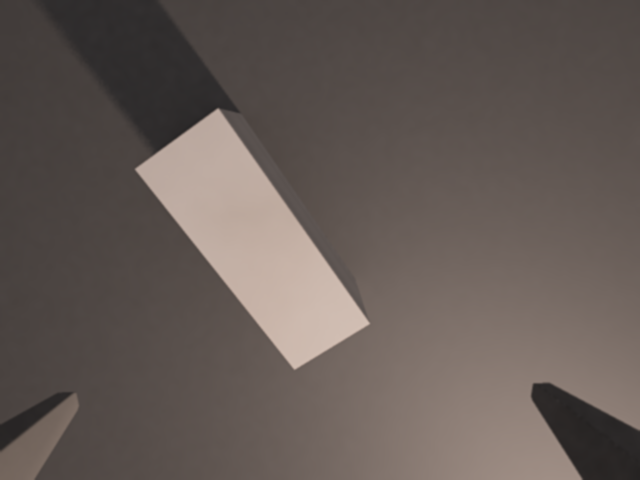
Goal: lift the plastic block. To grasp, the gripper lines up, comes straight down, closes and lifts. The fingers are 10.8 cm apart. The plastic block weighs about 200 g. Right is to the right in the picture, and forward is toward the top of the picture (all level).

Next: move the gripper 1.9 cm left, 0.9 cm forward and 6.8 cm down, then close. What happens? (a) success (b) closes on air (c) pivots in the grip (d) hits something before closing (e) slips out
b

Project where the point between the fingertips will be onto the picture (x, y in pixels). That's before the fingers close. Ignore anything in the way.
[259, 264]

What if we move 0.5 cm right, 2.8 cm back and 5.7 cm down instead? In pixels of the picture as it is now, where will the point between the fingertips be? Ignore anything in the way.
[322, 362]

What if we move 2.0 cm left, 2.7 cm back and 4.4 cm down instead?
[253, 380]

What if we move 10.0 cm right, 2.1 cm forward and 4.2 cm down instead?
[607, 252]

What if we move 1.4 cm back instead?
[309, 444]

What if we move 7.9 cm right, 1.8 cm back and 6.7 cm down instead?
[498, 325]

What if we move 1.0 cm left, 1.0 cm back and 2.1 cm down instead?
[275, 379]

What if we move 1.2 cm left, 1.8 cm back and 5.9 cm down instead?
[277, 337]
